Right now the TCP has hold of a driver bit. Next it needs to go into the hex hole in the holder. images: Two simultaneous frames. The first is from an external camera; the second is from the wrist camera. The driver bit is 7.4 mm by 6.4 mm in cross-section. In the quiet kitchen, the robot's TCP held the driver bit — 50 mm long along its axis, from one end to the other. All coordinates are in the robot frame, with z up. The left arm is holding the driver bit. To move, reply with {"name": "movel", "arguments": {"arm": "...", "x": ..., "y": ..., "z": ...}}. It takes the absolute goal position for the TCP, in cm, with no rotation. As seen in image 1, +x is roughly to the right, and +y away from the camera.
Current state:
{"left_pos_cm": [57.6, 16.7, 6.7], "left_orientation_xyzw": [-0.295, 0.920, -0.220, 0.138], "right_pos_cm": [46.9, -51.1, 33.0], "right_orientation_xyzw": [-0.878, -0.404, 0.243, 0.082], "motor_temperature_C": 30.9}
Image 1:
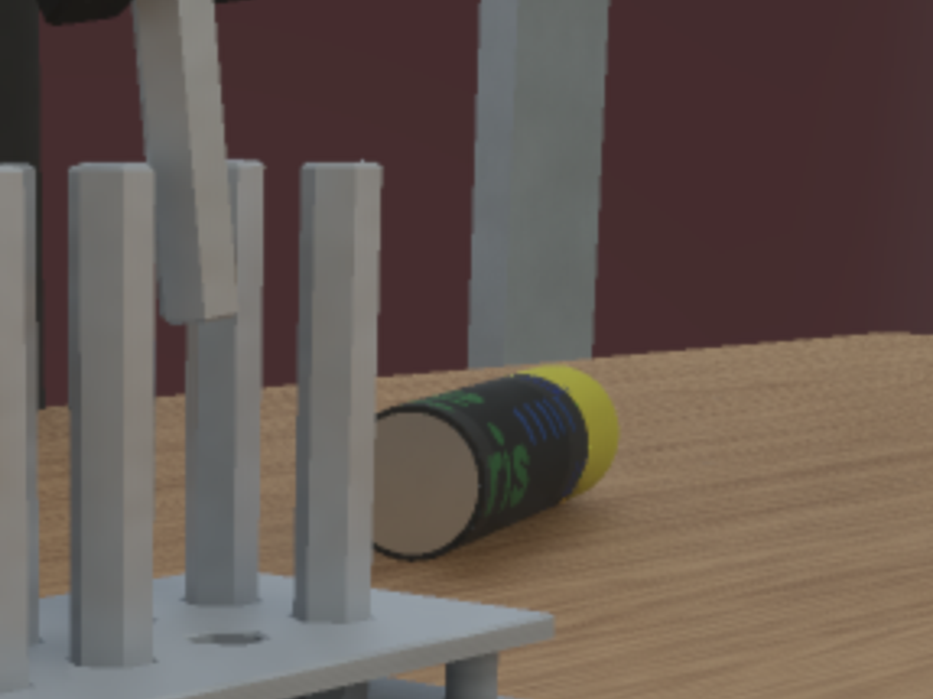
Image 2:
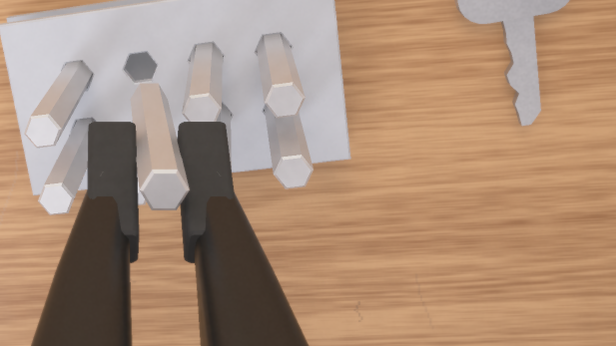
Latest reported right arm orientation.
[-0.878, -0.404, 0.243, 0.082]
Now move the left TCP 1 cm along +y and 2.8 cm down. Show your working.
Now at [57.6, 16.7, 6.7]
Move by [0.0, 1.0, -2.8]
x: 57.6 + 0.0 = 57.6
y: 16.7 + 1.0 = 17.7
z: 6.7 - 2.8 = 3.9
=> {"name": "movel", "arguments": {"arm": "left", "x": 57.6, "y": 17.7, "z": 3.9}}
